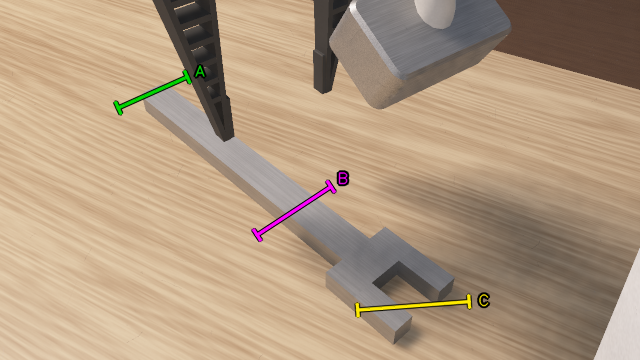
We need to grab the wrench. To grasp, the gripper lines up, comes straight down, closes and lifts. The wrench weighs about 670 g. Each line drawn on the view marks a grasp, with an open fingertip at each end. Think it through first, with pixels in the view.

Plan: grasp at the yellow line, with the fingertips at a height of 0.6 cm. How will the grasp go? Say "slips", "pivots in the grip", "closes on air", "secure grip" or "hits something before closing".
Open fingertips: (357, 310) and (469, 301)
Way in: a finger hits the wrench at (356, 299).
Answer: hits something before closing
